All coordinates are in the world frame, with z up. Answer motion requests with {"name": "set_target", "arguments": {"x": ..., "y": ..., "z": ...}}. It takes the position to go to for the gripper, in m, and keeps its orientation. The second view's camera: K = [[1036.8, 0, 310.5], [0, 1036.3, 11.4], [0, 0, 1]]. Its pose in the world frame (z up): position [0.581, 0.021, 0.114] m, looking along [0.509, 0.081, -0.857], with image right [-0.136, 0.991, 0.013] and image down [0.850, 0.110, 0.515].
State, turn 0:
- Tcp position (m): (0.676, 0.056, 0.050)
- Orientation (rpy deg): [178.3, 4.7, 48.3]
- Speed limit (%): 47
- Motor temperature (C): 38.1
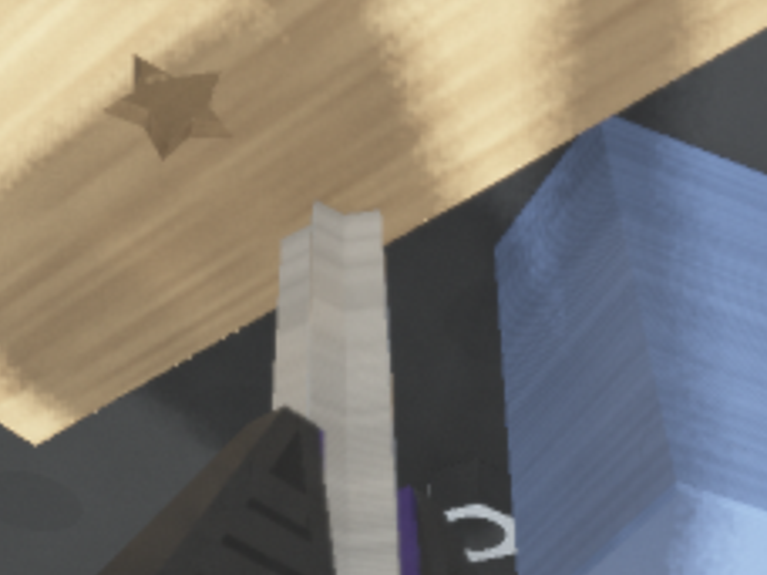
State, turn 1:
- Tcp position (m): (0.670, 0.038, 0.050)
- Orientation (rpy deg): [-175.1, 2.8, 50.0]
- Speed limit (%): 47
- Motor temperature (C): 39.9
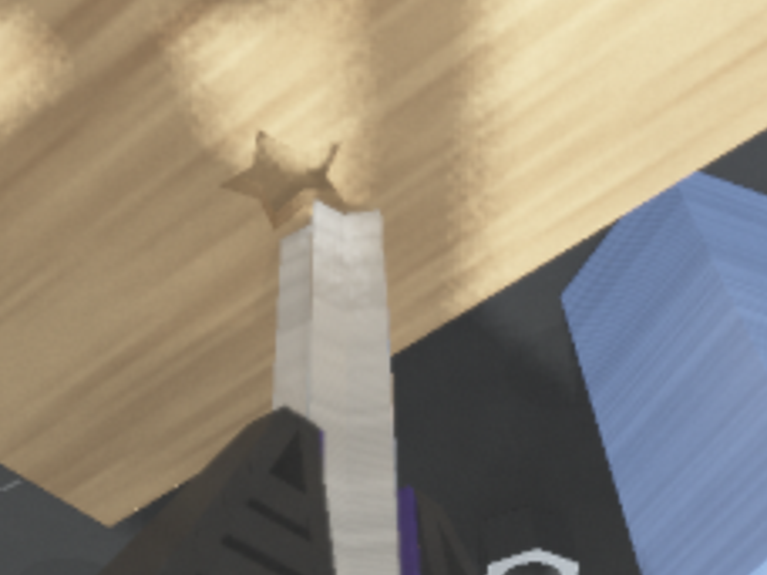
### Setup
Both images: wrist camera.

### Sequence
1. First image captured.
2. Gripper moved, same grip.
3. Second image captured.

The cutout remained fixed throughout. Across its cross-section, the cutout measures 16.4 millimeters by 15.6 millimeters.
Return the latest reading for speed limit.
47%
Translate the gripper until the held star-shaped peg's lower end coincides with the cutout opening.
{"name": "set_target", "arguments": {"x": 0.665, "y": 0.031, "z": 0.048}}
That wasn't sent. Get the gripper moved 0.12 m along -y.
{"name": "set_target", "arguments": {"x": 0.670, "y": -0.082, "z": 0.050}}
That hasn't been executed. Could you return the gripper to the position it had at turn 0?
{"name": "set_target", "arguments": {"x": 0.676, "y": 0.056, "z": 0.050}}
